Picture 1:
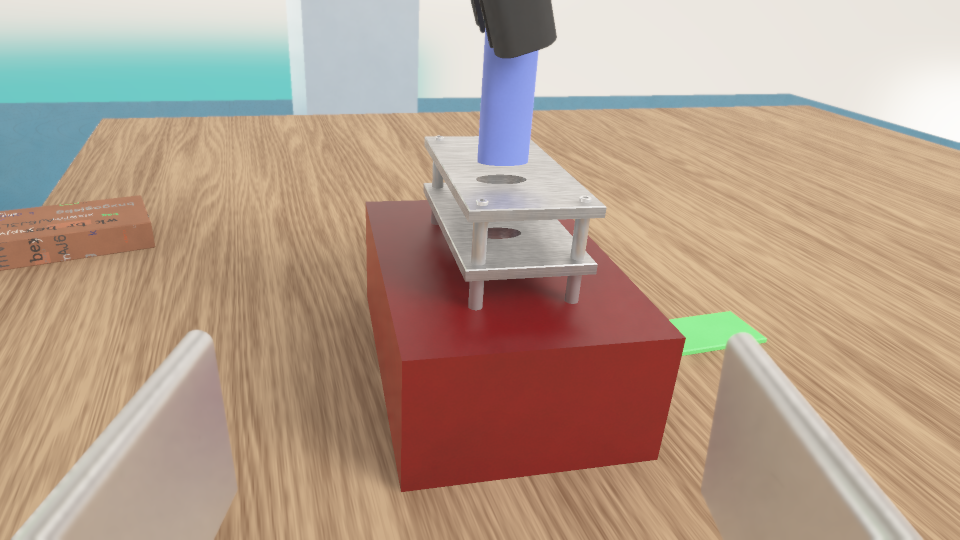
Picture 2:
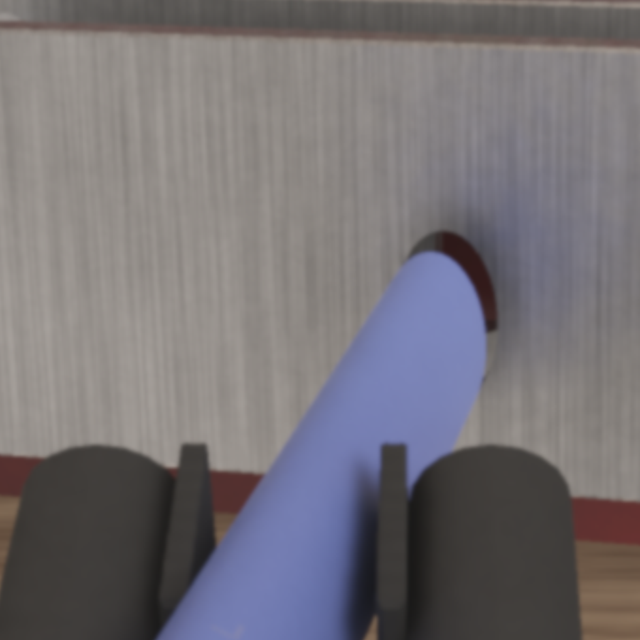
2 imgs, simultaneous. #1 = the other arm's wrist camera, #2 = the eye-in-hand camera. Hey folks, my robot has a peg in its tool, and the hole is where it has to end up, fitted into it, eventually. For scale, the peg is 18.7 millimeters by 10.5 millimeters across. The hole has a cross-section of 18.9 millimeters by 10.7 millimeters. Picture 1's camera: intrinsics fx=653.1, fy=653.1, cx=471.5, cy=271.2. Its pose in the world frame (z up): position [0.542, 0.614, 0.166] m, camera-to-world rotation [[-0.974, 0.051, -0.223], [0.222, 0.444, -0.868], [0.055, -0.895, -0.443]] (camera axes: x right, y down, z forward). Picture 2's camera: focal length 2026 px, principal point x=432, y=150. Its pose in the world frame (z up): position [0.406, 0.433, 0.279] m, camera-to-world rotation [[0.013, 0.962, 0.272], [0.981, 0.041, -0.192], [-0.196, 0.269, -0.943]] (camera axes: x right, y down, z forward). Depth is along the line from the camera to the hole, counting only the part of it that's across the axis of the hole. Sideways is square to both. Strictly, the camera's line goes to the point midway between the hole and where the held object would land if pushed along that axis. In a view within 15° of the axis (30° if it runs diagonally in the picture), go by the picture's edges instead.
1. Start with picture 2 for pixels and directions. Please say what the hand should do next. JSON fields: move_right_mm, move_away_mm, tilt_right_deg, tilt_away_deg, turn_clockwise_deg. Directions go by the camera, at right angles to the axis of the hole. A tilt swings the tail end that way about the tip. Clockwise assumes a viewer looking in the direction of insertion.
{"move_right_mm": 0.0, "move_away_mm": 0.0, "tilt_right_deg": 0, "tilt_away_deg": 0, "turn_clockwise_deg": 0}

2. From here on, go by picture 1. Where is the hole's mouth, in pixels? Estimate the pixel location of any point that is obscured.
x=501, y=179

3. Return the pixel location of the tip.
x=502, y=161

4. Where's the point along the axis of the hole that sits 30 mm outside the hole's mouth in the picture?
x=507, y=95

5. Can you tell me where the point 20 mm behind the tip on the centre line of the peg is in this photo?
x=507, y=105

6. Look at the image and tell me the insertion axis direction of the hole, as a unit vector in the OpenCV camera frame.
[-0.05, 0.89, 0.44]

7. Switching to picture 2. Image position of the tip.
x=432, y=342

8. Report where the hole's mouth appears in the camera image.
x=445, y=319

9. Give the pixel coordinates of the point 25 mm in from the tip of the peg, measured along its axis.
x=375, y=447

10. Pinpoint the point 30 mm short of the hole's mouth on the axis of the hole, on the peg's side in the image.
x=379, y=440

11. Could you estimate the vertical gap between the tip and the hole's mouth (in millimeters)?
6.6 mm

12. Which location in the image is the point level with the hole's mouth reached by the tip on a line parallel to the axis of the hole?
x=445, y=319

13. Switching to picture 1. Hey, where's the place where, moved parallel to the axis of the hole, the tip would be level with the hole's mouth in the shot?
x=501, y=179
